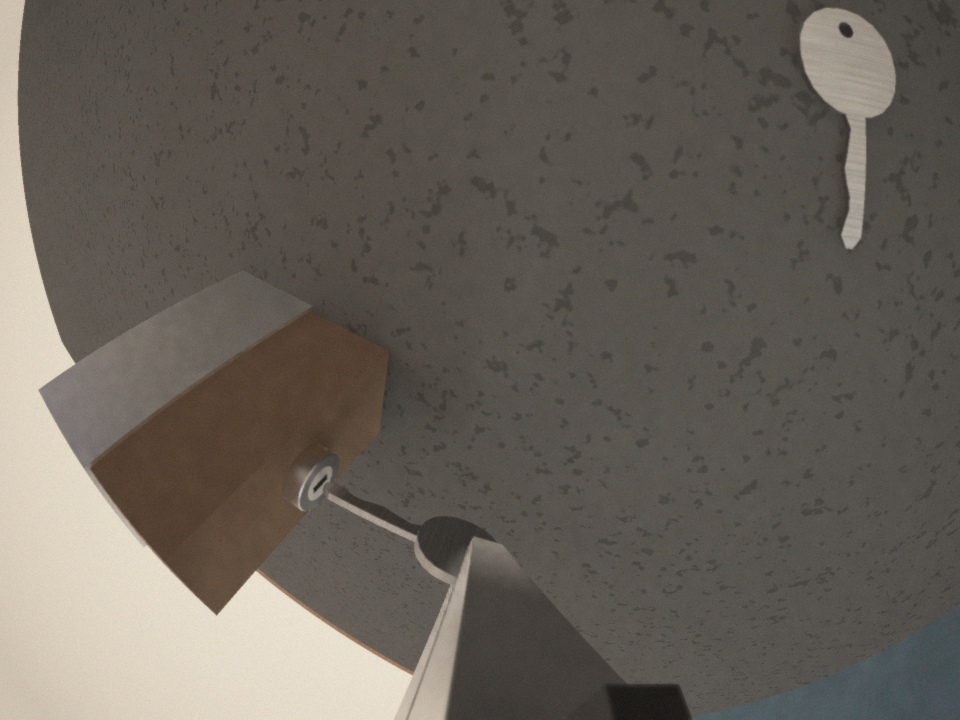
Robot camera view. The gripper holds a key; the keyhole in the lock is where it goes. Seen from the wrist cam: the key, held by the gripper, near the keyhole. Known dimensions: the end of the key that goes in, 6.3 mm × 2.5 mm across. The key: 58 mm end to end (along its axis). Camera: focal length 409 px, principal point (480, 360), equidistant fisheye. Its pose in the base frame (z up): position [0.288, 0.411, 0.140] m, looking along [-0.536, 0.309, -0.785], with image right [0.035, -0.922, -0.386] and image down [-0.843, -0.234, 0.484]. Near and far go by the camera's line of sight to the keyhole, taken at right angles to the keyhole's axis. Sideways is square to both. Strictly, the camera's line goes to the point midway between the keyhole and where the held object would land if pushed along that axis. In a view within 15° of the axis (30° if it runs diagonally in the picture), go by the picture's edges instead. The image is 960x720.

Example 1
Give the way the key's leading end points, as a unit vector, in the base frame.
[0.27, 0.96, 0.12]
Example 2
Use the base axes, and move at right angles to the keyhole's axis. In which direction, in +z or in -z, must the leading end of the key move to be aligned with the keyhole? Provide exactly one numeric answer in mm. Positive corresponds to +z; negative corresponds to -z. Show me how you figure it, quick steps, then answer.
Move down in the image ≈ 0.0 mm, along [-0.43, 0.10, 0.90]
Move away from the camera ≈ 0.1 mm, along [-0.88, 0.20, -0.44]
z: 0.0 × 0.9 + 0.1 × -0.44 = 0.0 mm
So: 0.0
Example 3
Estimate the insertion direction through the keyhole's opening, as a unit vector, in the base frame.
[0.22, 0.97, 0.00]
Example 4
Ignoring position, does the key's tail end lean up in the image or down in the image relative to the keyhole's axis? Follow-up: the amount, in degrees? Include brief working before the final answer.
Leading end at (324, 486)
30 mm back along its center line: (413, 530)
If it were straight, that would be at (409, 537)
The difference has a component of 8.3 px up in the image
At about 3.33 px/mm, that's 8.3 / 3.33 = 2.5 mm
Its tail end leans asin(2.5 / 30) = 5° that way, so its leading end points down in the image
So: up, 5 degrees
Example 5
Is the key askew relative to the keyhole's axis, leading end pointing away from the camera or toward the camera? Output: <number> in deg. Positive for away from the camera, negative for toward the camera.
-5
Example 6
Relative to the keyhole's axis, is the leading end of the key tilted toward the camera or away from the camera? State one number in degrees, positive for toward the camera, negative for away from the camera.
+5
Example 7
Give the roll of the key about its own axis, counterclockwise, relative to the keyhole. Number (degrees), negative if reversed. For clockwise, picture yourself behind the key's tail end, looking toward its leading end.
-22
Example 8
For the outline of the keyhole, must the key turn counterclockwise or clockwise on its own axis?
counterclockwise
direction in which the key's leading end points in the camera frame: [-0.92, -0.39, 0.06]
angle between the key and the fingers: 80 degrees
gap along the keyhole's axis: 1.8 mm
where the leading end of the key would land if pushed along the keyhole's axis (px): (320, 483)
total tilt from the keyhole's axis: 7 degrees
